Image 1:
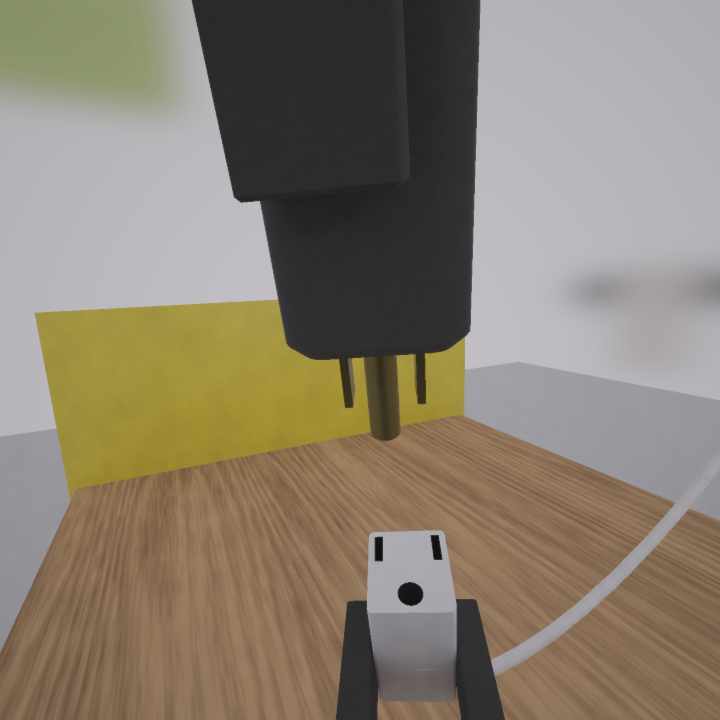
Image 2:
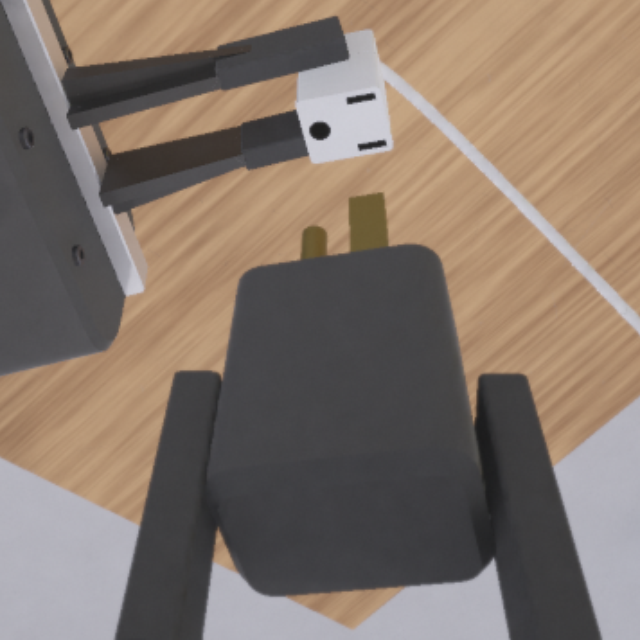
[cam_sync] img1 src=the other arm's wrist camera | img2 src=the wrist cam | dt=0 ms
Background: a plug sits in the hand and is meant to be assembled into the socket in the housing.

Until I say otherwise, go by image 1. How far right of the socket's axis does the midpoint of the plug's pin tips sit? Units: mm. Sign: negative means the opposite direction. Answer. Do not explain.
-2.2

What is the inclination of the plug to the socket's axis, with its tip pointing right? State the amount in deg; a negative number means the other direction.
0

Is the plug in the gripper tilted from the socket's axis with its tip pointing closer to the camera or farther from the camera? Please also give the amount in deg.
Farther, 1 deg

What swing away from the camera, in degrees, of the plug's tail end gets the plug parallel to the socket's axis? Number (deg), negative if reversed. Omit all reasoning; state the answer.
1
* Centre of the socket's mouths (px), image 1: (408, 567)
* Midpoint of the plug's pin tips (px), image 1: (385, 413)
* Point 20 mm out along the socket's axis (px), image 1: (403, 496)
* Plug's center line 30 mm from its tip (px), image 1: (371, 232)
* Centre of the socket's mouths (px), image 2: (344, 126)
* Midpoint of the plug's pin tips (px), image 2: (346, 229)
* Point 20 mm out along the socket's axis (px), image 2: (346, 177)
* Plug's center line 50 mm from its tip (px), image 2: (350, 500)
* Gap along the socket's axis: 38.7 mm
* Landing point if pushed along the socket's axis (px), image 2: (342, 118)
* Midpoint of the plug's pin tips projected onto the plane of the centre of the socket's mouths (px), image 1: (398, 568)
